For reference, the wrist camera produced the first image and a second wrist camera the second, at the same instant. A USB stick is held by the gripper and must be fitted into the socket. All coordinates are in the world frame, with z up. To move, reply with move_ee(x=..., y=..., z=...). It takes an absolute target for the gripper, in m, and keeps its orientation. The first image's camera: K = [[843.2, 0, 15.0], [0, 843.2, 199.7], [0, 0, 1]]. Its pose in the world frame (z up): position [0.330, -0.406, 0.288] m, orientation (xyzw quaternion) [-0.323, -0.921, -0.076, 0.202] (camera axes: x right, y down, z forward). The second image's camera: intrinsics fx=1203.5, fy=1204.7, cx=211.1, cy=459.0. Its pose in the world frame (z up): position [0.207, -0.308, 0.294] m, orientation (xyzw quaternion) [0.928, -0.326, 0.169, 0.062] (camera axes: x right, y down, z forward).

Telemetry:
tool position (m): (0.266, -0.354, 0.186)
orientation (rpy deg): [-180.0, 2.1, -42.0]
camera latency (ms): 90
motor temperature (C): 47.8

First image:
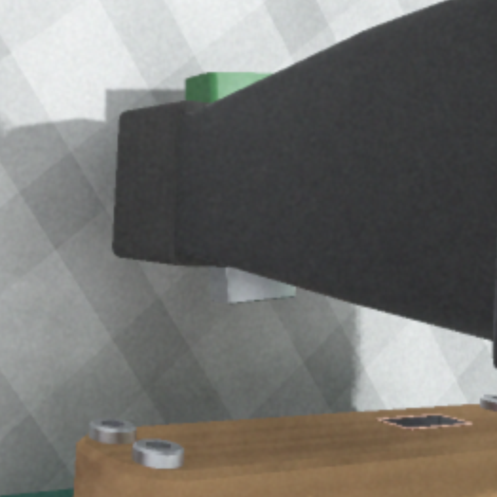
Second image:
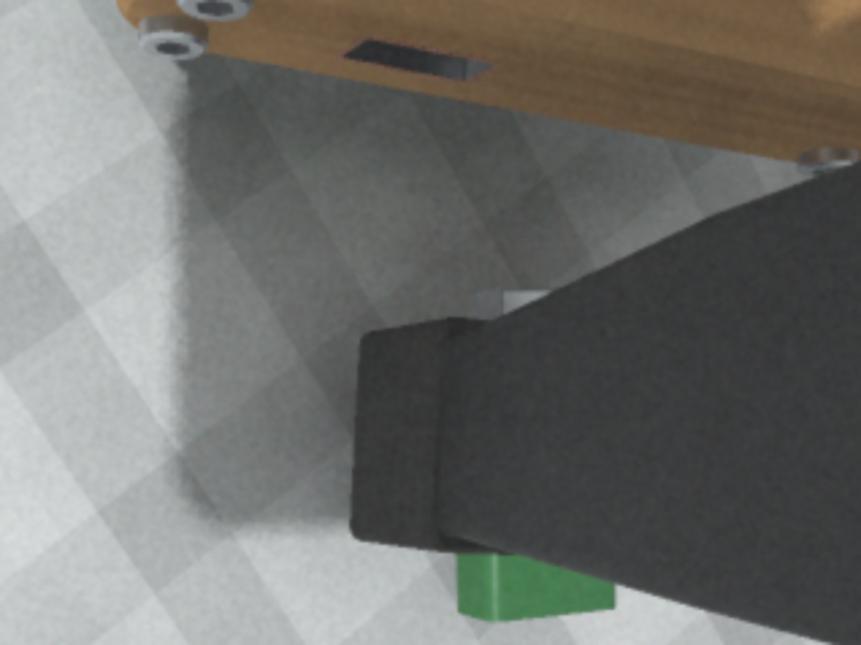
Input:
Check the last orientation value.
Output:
[-180.0, 2.1, -42.0]
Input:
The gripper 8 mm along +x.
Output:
move_ee(x=0.274, y=-0.354, z=0.186)
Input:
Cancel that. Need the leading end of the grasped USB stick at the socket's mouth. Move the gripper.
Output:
move_ee(x=0.260, y=-0.328, z=0.198)
